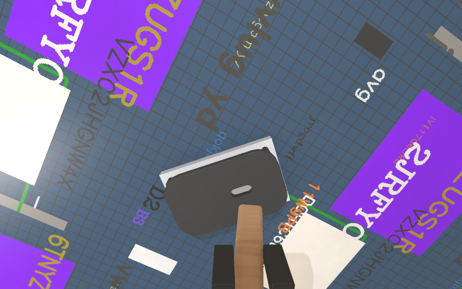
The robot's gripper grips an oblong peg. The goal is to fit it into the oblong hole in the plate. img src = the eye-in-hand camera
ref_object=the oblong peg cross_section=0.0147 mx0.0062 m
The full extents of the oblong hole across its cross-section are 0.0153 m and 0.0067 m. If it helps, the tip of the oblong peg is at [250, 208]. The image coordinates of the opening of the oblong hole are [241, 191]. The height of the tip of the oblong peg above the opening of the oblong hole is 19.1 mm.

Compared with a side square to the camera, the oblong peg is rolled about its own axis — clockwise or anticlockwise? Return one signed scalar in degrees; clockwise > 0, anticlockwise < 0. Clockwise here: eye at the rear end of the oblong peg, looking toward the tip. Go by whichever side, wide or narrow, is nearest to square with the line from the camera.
1
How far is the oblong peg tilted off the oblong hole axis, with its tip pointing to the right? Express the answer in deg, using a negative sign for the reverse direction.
10
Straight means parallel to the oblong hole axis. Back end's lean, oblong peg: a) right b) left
b
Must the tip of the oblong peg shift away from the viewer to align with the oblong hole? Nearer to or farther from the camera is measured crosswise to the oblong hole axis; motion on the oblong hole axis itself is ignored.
No
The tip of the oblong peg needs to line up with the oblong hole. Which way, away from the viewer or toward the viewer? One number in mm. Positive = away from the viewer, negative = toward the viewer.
-2
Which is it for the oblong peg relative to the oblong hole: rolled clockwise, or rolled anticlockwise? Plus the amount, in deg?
19° clockwise
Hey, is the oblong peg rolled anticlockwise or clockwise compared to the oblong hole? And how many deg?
19° clockwise
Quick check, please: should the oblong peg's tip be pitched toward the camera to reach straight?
No
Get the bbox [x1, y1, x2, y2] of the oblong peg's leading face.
[238, 204, 262, 212]
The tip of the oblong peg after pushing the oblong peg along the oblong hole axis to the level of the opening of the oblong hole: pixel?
[247, 193]
